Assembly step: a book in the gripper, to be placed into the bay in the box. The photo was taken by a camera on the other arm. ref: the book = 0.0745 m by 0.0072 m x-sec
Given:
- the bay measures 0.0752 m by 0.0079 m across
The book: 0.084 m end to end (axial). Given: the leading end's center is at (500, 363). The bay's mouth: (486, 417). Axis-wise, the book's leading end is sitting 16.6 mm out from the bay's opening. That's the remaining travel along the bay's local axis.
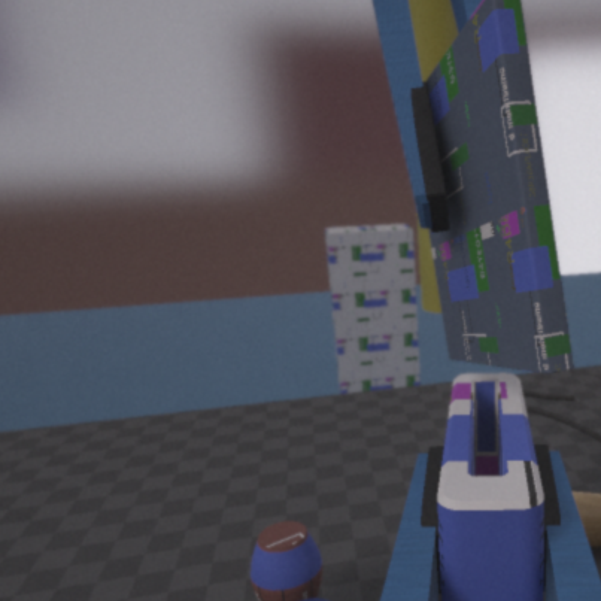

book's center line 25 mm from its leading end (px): (486, 274)
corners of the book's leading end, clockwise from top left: (448, 359), (468, 355), (576, 368), (547, 374)
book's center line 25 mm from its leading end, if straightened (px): (498, 274)
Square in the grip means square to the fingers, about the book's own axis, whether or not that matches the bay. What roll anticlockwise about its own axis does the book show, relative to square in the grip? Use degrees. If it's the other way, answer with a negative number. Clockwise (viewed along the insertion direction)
16.3
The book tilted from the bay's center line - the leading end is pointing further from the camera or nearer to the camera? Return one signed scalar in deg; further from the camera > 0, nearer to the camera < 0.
-9.3
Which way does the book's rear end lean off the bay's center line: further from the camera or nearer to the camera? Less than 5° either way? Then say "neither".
further
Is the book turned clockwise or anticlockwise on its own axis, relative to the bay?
anticlockwise
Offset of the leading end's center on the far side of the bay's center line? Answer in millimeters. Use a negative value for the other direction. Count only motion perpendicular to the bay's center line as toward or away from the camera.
-1.2
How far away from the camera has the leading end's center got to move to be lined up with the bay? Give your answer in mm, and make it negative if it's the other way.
1.2
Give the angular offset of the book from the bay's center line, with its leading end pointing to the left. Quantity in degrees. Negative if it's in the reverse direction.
-7.9
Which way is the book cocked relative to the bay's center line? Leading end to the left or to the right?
right
